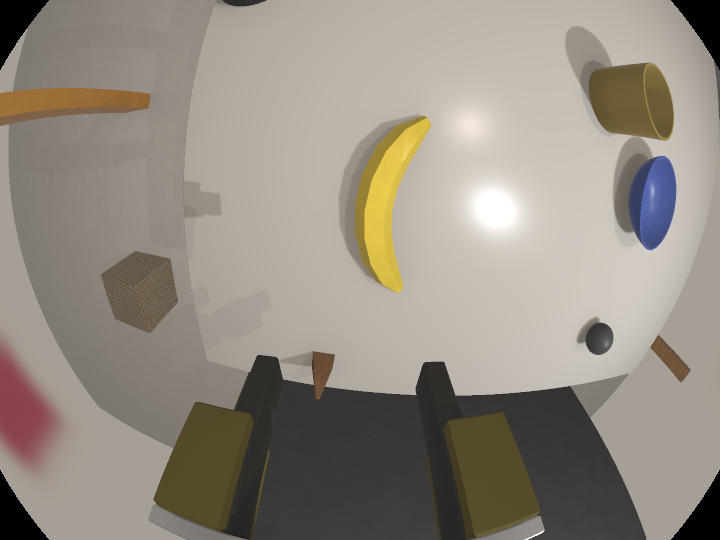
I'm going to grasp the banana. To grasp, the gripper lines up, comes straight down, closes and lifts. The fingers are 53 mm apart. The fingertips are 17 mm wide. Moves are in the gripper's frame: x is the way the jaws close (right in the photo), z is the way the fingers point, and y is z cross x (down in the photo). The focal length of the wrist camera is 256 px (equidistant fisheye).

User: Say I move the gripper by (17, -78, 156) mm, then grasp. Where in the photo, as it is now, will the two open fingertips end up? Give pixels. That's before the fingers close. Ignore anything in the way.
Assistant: (347, 150) and (410, 154)

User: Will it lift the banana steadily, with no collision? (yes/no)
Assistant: no

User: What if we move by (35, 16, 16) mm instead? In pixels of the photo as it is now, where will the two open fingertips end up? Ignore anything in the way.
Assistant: (369, 371) and (473, 367)

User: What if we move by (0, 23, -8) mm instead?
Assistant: (287, 417) and (410, 422)

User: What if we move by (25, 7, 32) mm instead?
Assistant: (348, 335) and (450, 335)

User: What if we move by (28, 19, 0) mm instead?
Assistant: (353, 403) and (468, 397)

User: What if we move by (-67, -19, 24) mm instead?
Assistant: (166, 288) and (258, 296)

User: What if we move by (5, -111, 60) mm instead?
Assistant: (315, 82) and (428, 89)

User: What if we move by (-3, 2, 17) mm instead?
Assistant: (285, 345) and (405, 349)

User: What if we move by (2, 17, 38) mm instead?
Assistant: (305, 338) and (403, 342)
